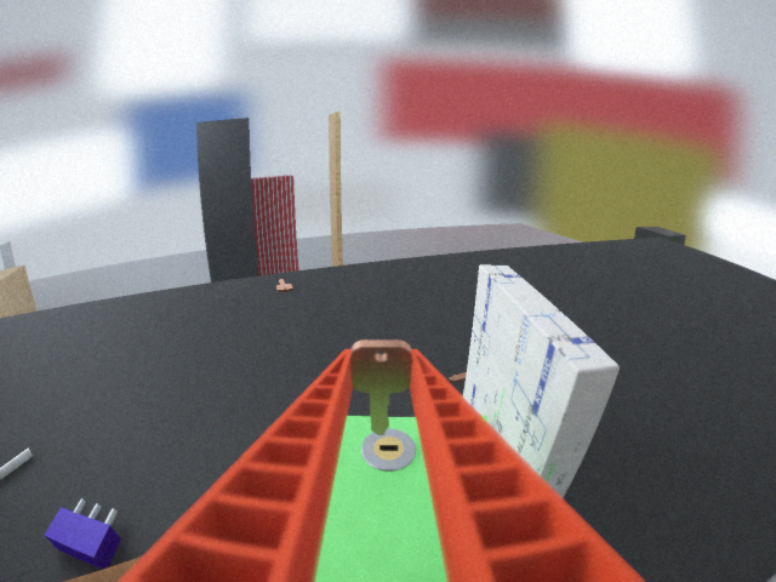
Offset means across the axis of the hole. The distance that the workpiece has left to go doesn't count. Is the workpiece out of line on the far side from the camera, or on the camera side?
On the camera side, 10.1 mm.

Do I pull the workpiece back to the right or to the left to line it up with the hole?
right

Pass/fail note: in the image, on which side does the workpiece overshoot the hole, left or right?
Left

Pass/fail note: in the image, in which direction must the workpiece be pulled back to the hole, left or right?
Right
